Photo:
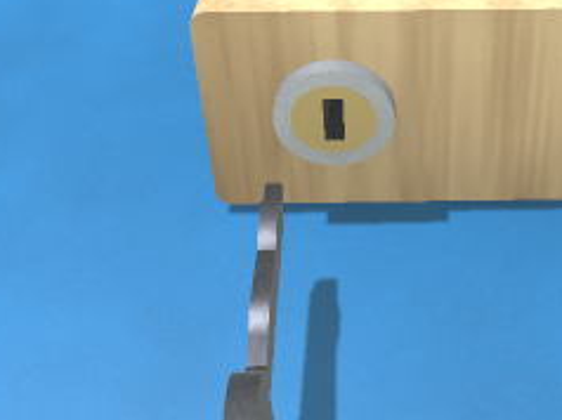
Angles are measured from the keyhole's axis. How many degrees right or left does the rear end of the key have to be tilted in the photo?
4° left.
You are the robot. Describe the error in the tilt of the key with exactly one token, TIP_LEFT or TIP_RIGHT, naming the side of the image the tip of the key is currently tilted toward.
TIP_LEFT
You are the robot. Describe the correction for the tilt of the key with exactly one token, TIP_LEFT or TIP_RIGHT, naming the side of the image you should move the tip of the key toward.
TIP_RIGHT
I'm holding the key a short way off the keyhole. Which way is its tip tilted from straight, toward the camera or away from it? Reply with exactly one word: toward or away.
toward
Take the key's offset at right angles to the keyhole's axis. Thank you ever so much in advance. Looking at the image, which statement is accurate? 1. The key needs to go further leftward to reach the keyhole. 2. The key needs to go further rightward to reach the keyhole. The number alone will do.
2
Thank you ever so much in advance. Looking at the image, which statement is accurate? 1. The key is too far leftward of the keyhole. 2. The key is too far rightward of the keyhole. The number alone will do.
1
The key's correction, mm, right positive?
7.4 mm
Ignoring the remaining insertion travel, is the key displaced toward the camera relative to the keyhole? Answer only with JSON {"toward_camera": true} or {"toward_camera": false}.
{"toward_camera": false}
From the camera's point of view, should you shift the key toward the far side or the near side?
The near side
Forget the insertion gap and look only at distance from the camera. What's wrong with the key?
Too far from the camera.
